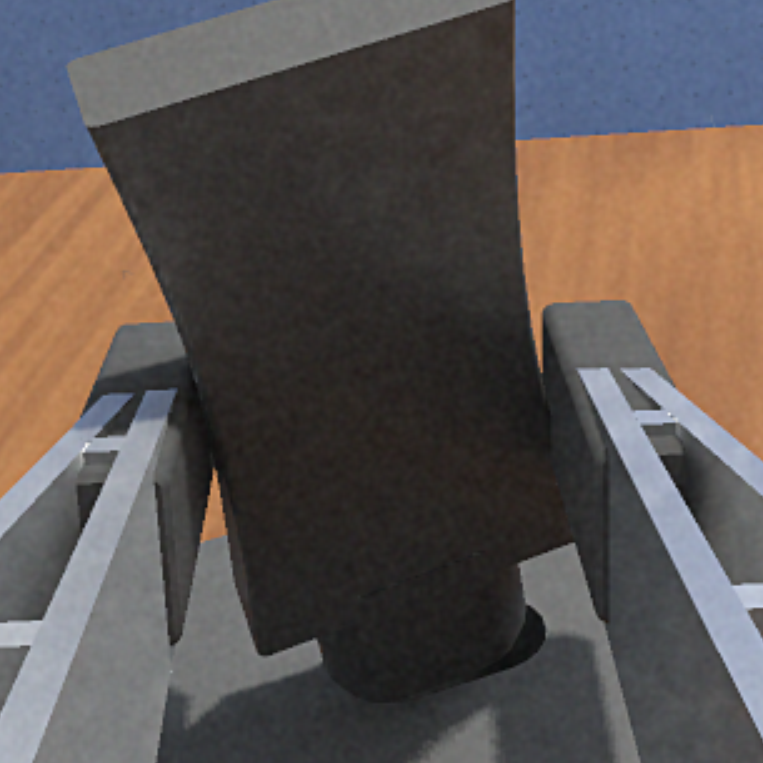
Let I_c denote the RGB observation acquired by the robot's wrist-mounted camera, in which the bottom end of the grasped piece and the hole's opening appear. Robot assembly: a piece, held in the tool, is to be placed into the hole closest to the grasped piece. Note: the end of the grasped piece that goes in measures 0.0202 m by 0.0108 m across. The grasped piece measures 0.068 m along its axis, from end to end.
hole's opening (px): (444, 648)
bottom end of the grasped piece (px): (428, 645)
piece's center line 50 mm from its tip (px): (333, 230)
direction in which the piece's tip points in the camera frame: [0.16, 0.81, 0.56]
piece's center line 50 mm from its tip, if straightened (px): (349, 170)
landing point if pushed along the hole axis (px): (429, 656)

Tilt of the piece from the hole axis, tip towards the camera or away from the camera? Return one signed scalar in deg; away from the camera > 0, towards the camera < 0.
11

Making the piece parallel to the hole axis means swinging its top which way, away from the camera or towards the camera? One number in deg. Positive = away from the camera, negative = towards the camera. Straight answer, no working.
11

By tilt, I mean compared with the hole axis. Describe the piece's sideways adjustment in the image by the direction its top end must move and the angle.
Right, 2°

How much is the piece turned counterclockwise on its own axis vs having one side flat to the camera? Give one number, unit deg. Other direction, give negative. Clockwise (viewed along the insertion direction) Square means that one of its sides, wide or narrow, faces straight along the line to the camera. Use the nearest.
9

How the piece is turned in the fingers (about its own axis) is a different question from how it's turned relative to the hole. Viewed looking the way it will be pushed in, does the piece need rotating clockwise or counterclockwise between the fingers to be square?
clockwise

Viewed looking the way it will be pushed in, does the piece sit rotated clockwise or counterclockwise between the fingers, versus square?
counterclockwise

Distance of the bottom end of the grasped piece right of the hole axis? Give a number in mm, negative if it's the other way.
-2

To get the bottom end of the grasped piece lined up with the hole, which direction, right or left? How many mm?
right, 2 mm

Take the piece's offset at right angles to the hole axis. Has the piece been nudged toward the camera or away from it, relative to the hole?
Toward it

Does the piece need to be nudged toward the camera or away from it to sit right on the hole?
Away from it
